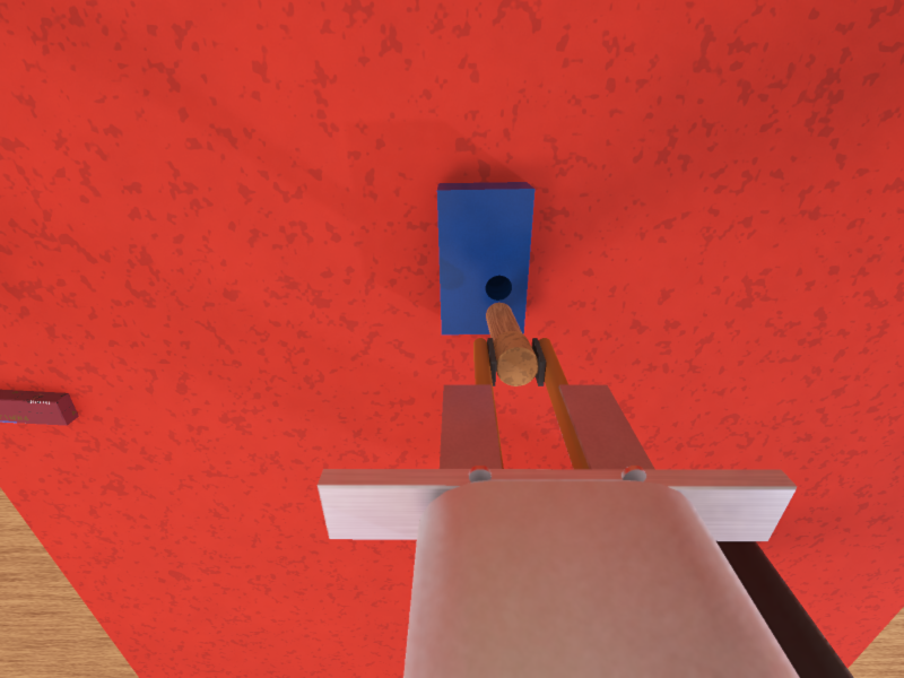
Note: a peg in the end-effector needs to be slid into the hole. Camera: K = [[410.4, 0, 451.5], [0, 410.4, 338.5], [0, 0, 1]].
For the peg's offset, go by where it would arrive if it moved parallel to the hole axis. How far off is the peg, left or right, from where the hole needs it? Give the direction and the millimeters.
3.5 mm left
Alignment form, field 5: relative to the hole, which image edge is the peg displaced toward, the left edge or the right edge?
Left edge
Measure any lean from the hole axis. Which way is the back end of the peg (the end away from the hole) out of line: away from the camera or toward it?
Toward it
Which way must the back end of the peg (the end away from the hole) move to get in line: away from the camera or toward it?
Away from the camera
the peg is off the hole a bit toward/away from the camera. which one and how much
away, 9.3 mm
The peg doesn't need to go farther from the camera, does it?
No, it doesn't.
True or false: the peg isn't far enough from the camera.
False
